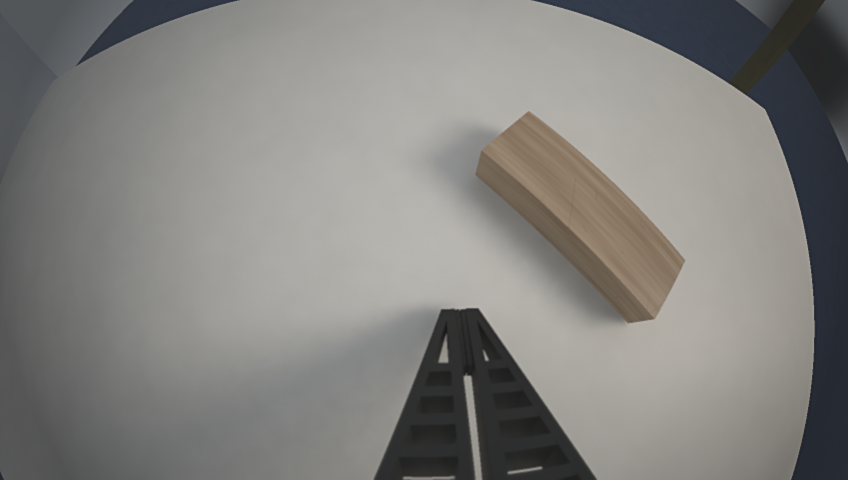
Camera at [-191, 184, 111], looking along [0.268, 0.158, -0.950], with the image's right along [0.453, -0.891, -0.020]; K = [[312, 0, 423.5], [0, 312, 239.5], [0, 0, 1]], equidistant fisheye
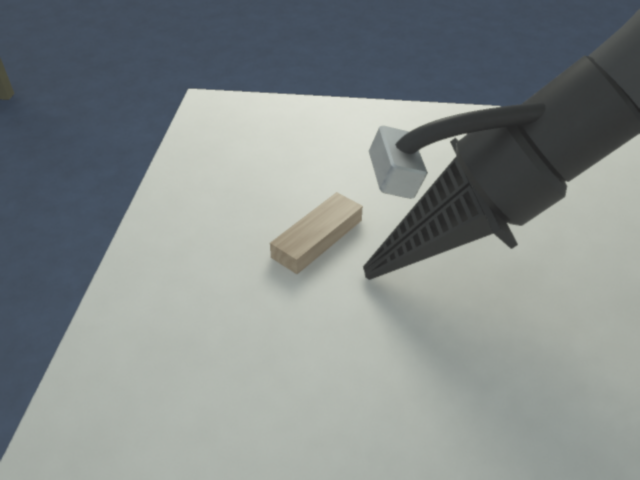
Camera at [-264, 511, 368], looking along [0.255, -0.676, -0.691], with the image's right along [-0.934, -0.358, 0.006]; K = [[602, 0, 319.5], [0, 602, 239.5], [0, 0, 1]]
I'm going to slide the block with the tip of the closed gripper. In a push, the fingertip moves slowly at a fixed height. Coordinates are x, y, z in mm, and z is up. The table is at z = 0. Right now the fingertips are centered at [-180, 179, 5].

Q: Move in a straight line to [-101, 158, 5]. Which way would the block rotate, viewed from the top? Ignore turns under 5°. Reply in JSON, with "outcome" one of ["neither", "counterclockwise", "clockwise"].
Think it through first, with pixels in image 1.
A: The push goes from [459, 314] to [577, 163].
In image 1, it goes mostly up.
The center of mass is at [585, 215]. Projected to the push's height, it's at [581, 219].
The push's line passes left of the center of mass.
Pushing up, left of the center of mass, turns it clockwise.
Answer: {"outcome": "clockwise"}

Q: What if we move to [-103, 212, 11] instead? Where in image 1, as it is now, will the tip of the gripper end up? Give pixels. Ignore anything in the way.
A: [465, 108]

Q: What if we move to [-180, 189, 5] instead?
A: [432, 301]

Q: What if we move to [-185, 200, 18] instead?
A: [392, 295]

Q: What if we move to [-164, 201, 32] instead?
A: [420, 220]
